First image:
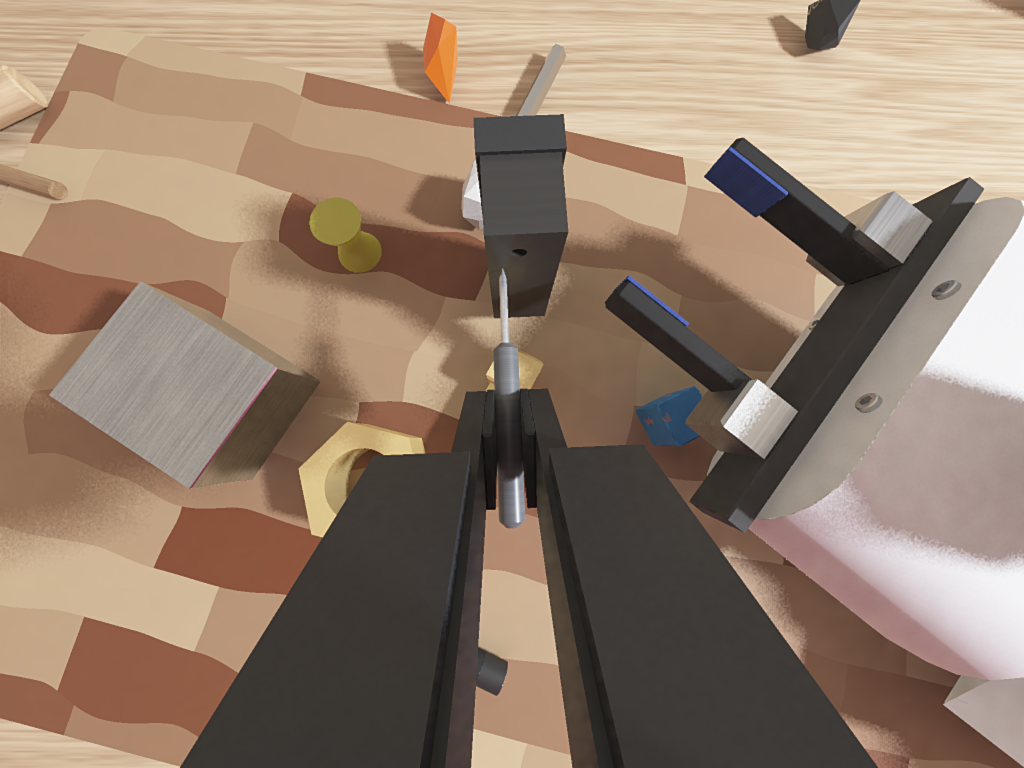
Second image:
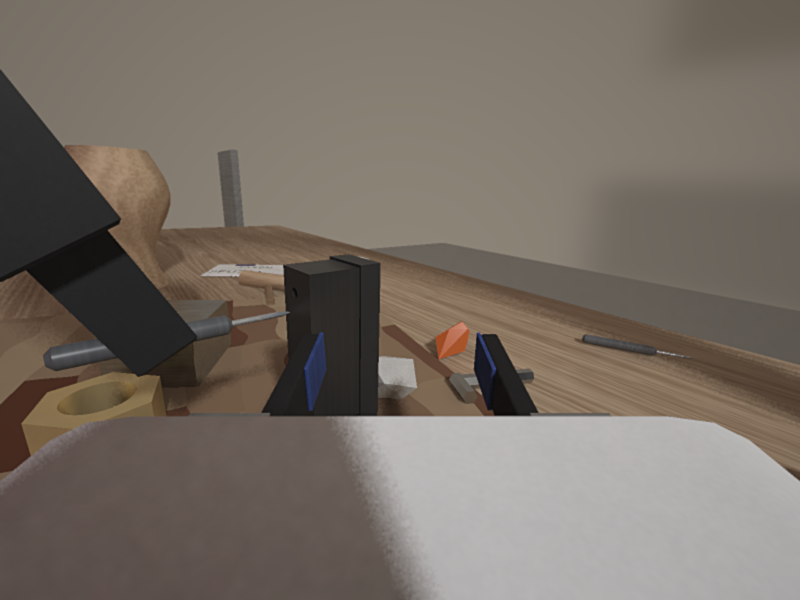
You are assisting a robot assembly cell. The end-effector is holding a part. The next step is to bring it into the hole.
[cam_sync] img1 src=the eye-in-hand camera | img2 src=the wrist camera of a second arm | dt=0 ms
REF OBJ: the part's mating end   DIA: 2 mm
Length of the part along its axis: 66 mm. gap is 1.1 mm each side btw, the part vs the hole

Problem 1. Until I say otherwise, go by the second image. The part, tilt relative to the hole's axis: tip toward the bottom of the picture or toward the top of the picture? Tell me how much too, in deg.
0°
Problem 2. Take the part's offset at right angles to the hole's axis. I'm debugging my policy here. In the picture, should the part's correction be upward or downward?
Upward
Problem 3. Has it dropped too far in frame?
Yes
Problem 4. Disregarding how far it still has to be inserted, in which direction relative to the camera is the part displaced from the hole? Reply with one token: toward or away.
away
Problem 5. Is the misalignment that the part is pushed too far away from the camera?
Yes
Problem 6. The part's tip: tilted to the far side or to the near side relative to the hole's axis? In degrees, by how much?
1° to the near side
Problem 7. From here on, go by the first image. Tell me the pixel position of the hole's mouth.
(518, 252)
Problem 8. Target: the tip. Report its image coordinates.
(502, 268)
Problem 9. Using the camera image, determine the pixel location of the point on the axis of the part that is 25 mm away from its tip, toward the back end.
(505, 360)
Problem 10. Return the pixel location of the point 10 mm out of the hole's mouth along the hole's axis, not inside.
(521, 291)
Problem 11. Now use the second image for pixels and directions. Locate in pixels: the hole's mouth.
(294, 293)
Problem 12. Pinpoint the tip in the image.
(289, 312)
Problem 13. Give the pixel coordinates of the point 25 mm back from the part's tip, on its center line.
(217, 326)
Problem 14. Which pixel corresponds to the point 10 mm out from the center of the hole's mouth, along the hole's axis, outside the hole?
(267, 298)
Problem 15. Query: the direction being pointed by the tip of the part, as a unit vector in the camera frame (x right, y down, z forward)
[0.76, -0.17, 0.63]
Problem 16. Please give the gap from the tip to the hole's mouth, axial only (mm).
0.2
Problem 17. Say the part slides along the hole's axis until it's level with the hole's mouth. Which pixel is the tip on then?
(290, 312)
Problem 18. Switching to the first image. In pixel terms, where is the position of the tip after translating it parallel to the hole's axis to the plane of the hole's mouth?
(502, 268)
